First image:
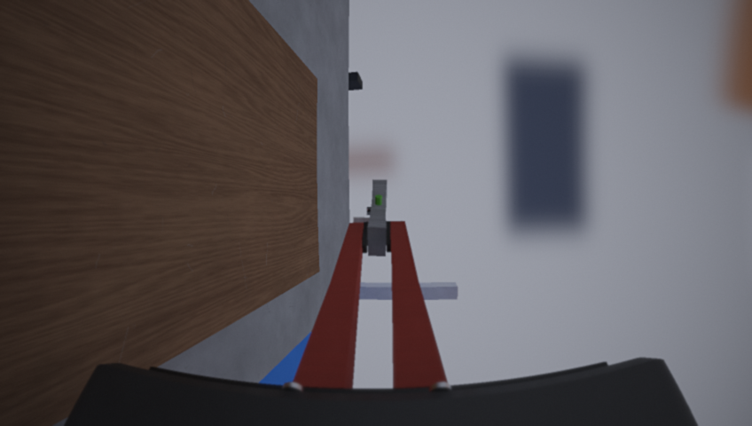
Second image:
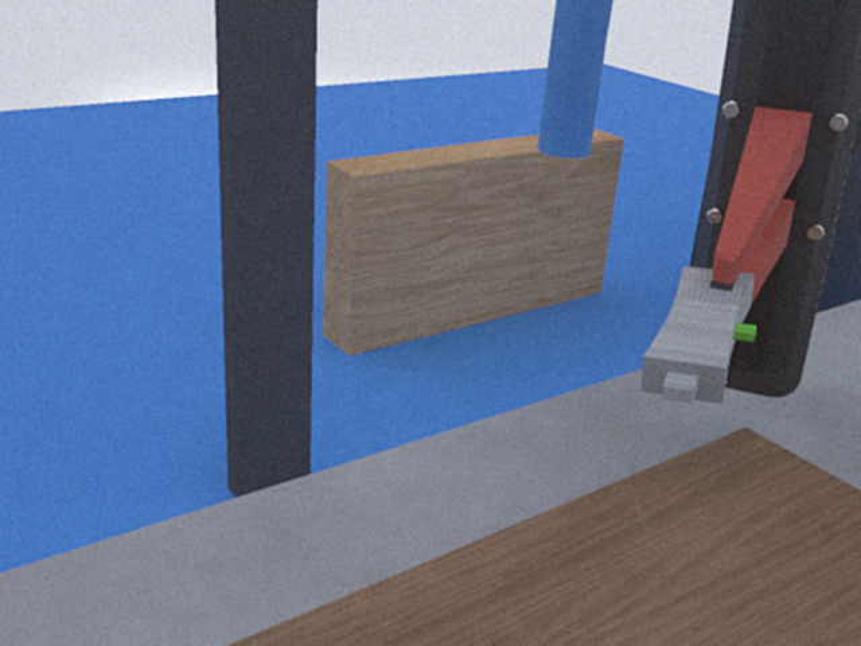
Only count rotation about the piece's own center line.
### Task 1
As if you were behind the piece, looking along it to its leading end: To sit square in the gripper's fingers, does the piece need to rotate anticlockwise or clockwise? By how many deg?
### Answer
anticlockwise, 4 deg
